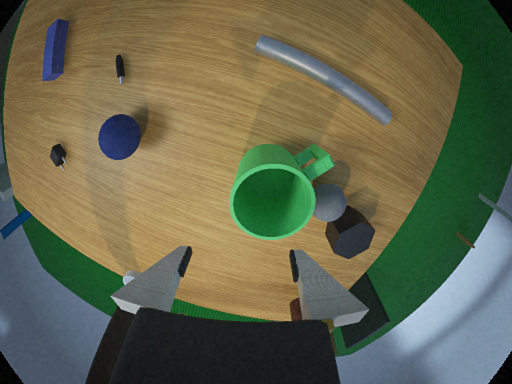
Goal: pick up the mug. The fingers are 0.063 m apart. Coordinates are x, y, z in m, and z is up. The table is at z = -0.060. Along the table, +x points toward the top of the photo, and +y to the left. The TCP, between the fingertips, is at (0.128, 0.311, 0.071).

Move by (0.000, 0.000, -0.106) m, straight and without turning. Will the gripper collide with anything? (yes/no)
yes

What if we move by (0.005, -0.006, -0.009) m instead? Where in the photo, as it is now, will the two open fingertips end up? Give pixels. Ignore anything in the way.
(203, 234) and (297, 236)

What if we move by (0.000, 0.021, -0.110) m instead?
(202, 183) and (256, 184)

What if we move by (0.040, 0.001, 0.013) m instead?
(169, 206) and (299, 209)

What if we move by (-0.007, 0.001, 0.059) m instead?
(166, 336) and (299, 345)

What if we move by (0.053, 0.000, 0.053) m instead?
(113, 234) and (337, 245)

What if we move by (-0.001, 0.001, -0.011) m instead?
(194, 240) and (285, 243)

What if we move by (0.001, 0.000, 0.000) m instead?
(192, 248) and (289, 251)
